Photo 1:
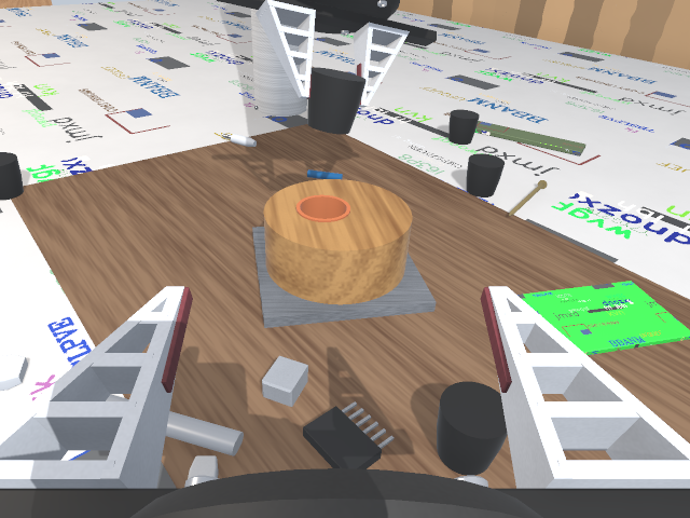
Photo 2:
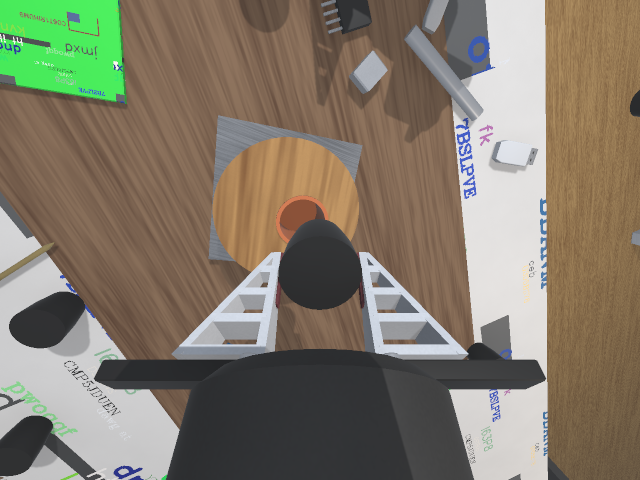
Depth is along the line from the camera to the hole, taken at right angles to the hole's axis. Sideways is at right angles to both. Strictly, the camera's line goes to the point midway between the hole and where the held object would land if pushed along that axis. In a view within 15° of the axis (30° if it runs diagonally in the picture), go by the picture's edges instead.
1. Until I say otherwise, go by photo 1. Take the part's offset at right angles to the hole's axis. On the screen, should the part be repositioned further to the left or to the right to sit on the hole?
It should be repositioned further to the left.

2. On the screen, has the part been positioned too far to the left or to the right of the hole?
It has been positioned too far to the right.

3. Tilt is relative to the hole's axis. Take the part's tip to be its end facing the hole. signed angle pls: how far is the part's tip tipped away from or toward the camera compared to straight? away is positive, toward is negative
-6°

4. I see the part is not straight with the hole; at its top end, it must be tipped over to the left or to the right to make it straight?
It must be tipped to the left.

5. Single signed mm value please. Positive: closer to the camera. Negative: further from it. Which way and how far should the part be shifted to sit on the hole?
-3.7

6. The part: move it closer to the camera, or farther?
Farther

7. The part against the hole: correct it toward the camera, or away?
away
